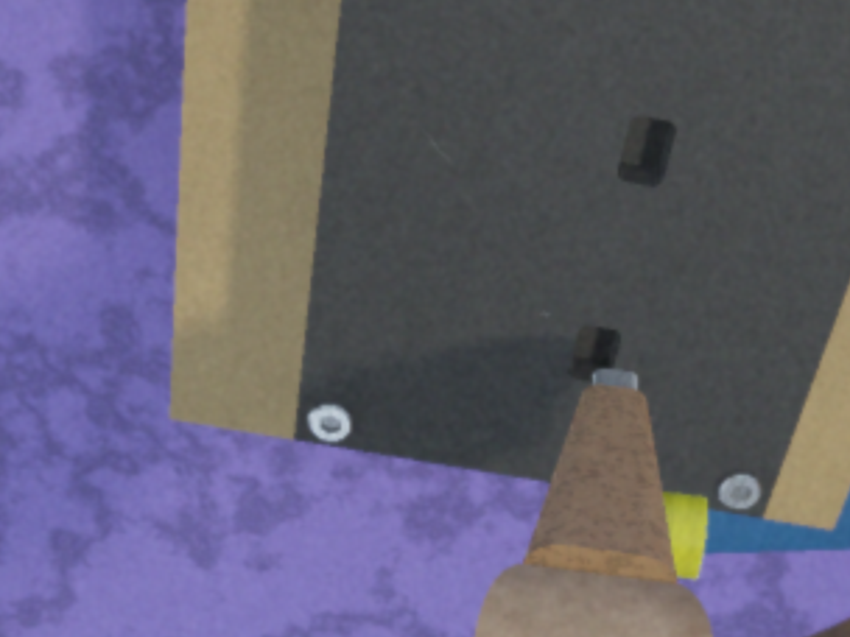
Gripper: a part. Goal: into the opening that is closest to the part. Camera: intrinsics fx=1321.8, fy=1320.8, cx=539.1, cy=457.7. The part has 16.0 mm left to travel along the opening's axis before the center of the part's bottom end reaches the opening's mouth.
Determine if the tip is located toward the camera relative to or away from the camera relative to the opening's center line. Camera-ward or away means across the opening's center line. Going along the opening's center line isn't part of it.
toward

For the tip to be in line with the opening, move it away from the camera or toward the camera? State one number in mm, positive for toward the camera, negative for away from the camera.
-3

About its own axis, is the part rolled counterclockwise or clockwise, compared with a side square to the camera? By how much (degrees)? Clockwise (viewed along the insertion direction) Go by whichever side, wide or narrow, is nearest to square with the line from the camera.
clockwise, 2.4 degrees

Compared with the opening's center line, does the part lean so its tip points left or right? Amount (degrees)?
right, 4.9 degrees

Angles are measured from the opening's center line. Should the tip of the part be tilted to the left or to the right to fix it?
The tip should be tilted to the left.

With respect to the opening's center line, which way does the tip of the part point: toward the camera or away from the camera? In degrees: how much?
toward, 2.4 degrees

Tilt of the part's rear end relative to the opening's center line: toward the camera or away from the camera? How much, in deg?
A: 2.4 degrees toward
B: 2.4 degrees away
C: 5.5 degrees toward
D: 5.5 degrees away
B

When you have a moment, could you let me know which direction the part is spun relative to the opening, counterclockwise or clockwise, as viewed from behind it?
Counterclockwise

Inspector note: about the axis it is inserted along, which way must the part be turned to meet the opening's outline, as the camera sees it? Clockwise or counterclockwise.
clockwise
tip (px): (612, 395)
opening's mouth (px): (594, 354)
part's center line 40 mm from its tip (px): (594, 595)
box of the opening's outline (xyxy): [567, 323, 623, 385]
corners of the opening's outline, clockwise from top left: (580, 323), (623, 331), (608, 385), (567, 378)
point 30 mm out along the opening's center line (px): (599, 471)
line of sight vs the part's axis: 34.9 degrees
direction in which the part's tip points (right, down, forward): [0.10, -0.61, 0.79]
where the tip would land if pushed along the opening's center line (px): (609, 338)
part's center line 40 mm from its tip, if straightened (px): (623, 584)
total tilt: 5.5 degrees
